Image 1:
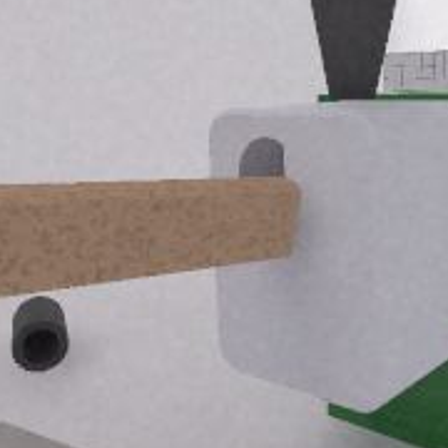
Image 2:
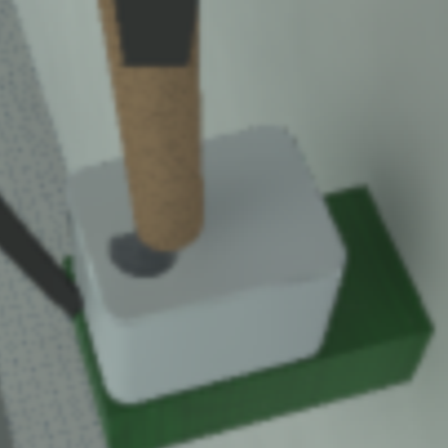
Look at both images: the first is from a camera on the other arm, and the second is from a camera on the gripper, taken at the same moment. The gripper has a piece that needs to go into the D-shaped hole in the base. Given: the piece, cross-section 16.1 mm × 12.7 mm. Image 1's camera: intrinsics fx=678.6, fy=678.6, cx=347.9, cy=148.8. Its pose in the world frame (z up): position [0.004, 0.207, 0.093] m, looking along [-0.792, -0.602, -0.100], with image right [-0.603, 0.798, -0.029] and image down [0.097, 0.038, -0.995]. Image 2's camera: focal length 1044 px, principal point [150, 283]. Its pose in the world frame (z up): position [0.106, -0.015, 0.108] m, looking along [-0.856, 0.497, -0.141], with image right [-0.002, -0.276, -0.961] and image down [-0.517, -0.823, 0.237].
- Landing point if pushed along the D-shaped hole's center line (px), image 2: [169, 222]
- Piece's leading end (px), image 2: [169, 219]
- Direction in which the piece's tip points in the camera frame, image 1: [0.70, 0.01, 0.71]

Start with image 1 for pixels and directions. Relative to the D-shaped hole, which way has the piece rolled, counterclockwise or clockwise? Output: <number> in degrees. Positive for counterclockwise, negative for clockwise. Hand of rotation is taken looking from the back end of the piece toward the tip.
-10
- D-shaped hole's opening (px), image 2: [144, 247]
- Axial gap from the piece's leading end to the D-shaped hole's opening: 1.4 mm
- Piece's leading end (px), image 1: [281, 216]
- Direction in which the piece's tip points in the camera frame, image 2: [0.06, 0.38, 0.92]

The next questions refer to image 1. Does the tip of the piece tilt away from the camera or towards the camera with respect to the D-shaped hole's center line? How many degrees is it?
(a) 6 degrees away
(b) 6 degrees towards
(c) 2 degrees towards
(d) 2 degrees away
b

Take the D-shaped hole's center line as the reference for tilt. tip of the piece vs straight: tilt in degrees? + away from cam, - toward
-6°
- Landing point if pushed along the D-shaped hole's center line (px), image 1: [286, 215]
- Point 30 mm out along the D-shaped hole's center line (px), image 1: [143, 200]
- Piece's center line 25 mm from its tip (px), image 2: [164, 166]
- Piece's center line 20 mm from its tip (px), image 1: [194, 224]

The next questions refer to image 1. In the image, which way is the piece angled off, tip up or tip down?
Tip down

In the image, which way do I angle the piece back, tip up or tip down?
Tip up
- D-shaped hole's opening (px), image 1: [267, 177]

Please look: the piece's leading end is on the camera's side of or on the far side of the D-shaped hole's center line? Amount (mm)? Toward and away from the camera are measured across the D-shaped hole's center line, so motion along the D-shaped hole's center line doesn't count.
3.0 mm to the camera's side
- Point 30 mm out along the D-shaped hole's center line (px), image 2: [143, 166]

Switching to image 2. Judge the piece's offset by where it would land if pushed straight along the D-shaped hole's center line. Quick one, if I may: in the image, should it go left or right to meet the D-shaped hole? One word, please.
left
